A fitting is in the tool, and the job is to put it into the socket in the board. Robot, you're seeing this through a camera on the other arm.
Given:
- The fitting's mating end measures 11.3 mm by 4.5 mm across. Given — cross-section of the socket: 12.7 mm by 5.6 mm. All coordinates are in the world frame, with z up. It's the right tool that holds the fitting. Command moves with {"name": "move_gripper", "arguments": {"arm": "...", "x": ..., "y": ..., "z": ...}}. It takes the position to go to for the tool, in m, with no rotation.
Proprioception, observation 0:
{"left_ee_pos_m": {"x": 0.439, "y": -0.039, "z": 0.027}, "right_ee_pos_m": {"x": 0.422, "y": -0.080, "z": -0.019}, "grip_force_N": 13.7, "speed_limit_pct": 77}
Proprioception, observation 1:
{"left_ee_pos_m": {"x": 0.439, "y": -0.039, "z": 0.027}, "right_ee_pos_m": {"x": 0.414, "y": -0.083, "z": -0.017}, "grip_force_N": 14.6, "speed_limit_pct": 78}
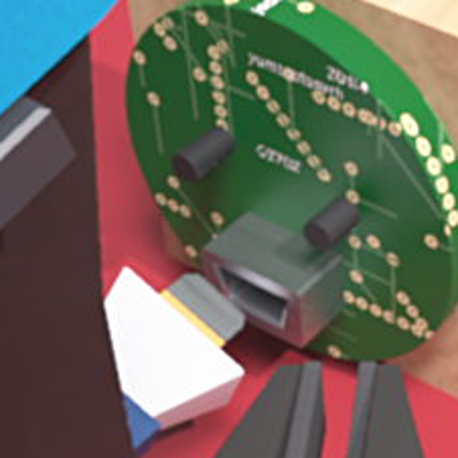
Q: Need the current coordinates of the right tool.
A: {"x": 0.414, "y": -0.083, "z": -0.017}
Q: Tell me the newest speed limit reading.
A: 78%
